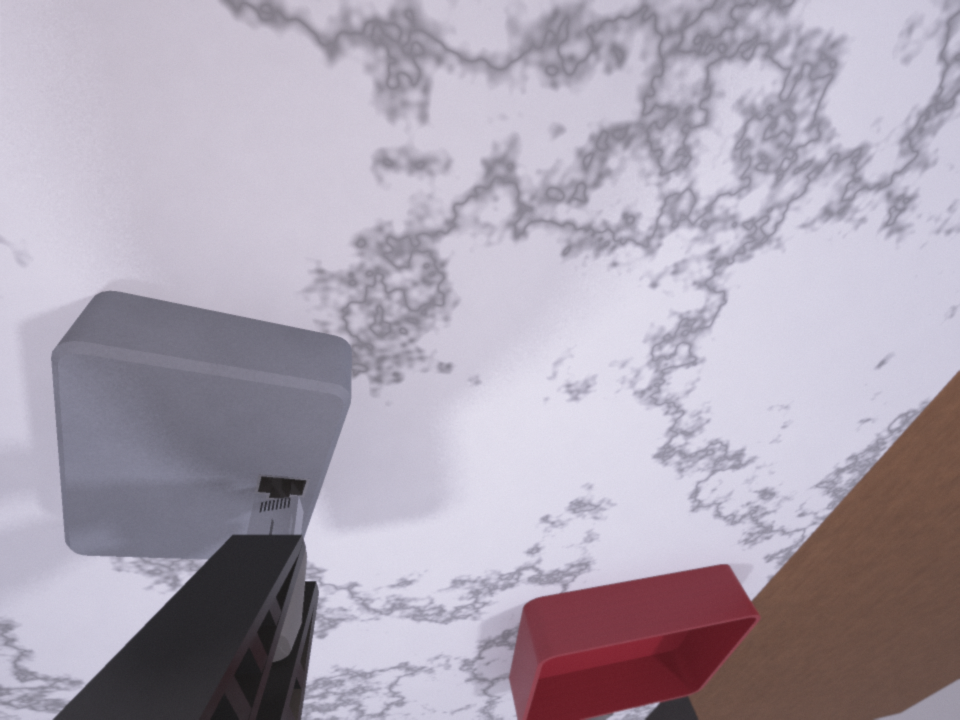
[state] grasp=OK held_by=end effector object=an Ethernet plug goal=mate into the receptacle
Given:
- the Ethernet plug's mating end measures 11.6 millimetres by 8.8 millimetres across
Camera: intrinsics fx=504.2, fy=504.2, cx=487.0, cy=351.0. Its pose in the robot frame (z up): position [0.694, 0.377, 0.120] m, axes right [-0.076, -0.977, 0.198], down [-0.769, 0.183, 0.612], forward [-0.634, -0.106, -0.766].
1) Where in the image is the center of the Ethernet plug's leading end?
(279, 506)
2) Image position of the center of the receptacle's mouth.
(282, 486)
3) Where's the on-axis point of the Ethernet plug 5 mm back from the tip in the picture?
(276, 521)
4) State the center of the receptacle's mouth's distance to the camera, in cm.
15.9 cm
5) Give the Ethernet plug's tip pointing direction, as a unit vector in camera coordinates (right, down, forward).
[-0.22, -0.52, 0.83]
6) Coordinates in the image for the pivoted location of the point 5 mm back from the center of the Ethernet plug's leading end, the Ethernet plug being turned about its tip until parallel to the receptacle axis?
(276, 522)
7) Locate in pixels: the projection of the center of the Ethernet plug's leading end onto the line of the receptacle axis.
(279, 506)
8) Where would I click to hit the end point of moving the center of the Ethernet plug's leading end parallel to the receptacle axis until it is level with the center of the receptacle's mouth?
(281, 486)
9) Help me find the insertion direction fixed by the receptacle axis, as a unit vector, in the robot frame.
[0.00, 0.00, -1.00]
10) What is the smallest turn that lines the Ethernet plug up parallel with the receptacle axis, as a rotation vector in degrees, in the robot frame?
[-2, -6, 0]
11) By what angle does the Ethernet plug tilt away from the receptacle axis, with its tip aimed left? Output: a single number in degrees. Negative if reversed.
-0.9
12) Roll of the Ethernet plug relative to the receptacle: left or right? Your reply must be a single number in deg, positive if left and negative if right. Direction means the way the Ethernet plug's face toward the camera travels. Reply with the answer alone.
21.9
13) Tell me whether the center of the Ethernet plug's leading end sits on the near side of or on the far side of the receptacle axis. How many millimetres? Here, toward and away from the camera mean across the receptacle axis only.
0.0 mm
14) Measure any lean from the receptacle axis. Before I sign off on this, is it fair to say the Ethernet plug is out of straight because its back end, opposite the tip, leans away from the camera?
No
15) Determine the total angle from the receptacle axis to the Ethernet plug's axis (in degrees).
6.5°
